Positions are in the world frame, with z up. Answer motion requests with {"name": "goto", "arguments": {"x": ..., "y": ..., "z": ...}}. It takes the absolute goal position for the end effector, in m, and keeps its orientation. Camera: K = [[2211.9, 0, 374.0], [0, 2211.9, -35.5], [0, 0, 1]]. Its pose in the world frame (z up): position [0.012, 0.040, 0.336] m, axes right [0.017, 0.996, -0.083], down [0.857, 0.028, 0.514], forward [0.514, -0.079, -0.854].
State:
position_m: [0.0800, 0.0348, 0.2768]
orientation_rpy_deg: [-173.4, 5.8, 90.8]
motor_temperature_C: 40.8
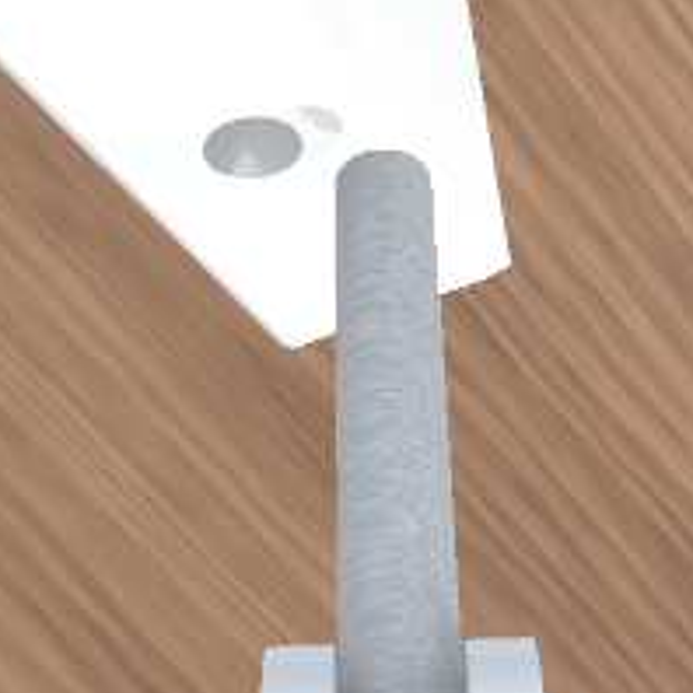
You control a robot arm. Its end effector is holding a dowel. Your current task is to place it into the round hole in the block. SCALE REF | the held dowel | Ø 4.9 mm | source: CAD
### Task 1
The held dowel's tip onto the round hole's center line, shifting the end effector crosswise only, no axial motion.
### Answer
{"name": "goto", "arguments": {"x": 0.0818, "y": 0.0285, "z": 0.2774}}

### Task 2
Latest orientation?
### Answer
[-173.4, 5.8, 90.8]
